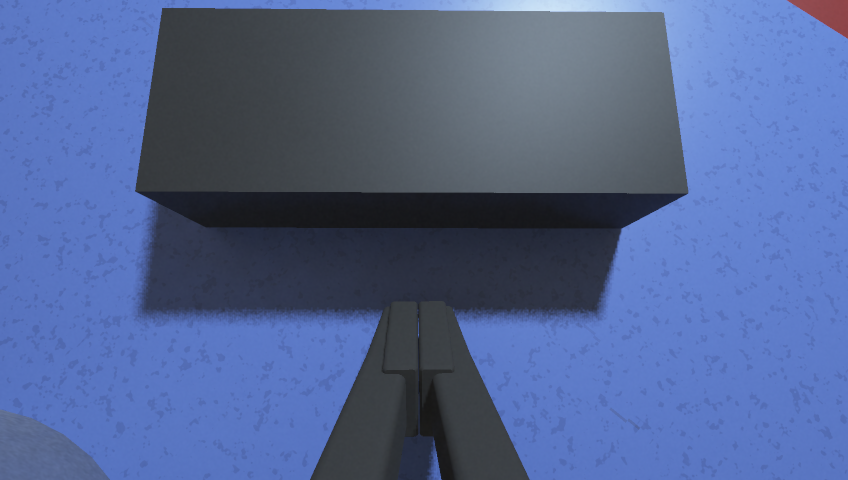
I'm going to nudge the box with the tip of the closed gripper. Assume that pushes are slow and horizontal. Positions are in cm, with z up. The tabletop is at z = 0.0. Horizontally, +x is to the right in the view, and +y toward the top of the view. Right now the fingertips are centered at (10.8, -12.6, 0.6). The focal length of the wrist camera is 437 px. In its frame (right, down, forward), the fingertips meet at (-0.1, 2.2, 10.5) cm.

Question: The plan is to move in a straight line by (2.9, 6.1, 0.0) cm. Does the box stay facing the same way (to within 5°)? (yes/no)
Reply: no

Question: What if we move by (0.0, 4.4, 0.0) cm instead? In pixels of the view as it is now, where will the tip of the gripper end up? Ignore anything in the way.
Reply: (418, 159)

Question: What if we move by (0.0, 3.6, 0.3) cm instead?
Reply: (418, 183)
